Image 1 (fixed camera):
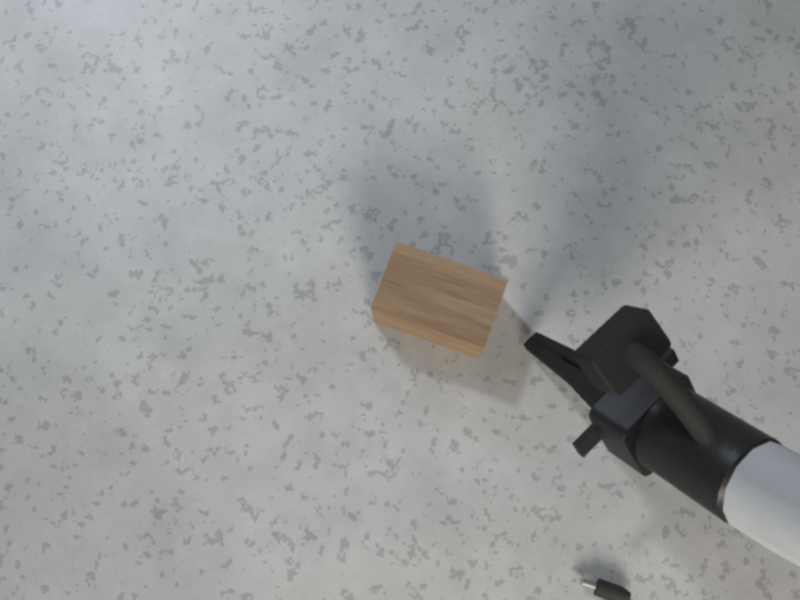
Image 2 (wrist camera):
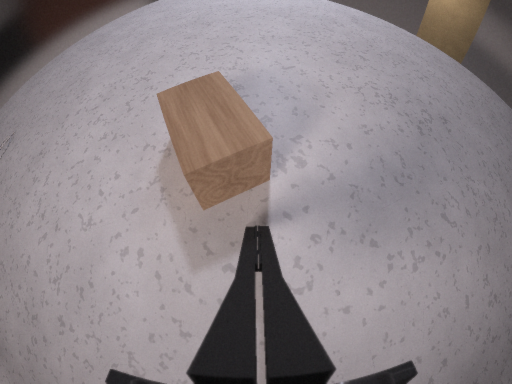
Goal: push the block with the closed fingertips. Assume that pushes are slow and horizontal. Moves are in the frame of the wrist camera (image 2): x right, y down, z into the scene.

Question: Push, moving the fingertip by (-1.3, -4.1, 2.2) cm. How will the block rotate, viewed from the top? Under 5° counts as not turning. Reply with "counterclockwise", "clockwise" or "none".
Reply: counterclockwise

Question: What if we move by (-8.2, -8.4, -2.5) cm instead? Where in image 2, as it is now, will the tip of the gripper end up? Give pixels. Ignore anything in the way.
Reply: (123, 93)

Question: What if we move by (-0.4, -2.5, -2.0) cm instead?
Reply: (249, 187)

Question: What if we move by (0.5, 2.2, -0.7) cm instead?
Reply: (265, 266)
